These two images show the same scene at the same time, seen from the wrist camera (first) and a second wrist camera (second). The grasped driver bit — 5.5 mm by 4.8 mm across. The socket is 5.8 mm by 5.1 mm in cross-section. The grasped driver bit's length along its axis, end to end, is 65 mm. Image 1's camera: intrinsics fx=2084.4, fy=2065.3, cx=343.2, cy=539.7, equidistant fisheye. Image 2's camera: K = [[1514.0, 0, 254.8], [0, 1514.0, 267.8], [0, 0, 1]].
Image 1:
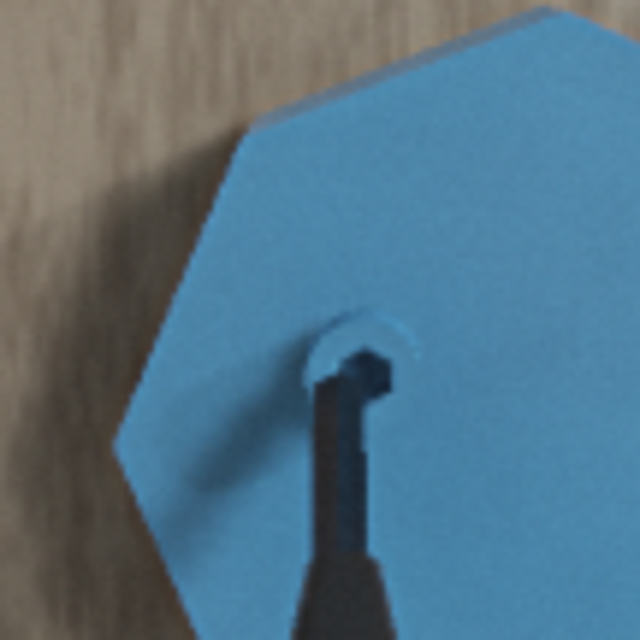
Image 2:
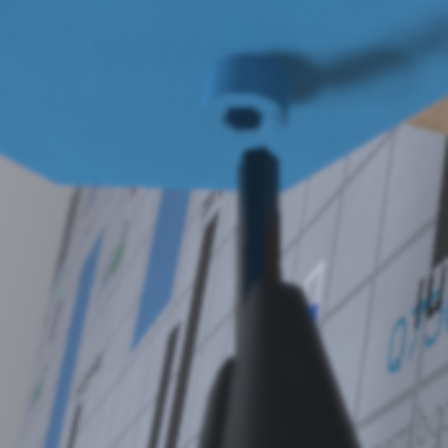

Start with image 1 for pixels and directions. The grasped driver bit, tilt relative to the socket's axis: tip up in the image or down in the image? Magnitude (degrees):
Up, 22 deg
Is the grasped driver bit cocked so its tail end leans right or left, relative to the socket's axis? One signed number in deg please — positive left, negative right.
-1
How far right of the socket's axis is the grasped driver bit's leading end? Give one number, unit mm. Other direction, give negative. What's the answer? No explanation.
-2.4
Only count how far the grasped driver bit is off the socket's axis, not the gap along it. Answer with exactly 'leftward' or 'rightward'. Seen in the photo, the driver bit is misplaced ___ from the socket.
leftward
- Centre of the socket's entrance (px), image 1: [364, 377]
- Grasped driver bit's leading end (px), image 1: [339, 393]
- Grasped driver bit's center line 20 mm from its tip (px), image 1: [338, 519]
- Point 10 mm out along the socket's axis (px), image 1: [364, 398]
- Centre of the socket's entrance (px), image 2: [245, 120]
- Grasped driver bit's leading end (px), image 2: [258, 161]
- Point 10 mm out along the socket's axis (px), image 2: [237, 182]
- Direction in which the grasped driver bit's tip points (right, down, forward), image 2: [0.00, -0.61, 0.79]
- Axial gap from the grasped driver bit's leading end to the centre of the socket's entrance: 6.1 mm
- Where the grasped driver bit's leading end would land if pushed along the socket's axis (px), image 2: [263, 123]
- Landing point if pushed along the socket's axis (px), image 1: [340, 380]
